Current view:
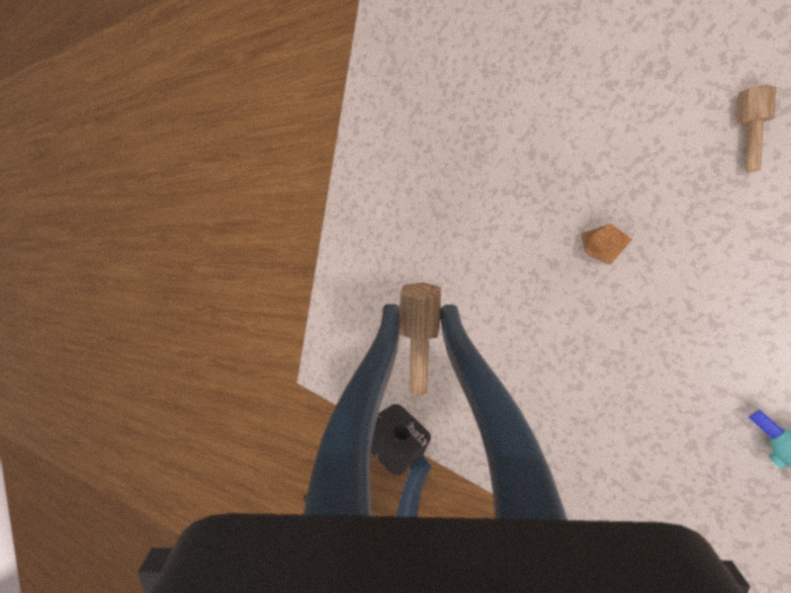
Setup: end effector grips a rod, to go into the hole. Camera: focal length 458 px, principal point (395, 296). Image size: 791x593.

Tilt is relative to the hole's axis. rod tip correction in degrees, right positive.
-16
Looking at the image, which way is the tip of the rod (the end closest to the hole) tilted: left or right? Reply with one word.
right
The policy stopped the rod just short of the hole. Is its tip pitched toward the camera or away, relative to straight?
Its tip is pitched toward the camera.
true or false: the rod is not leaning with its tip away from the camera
true
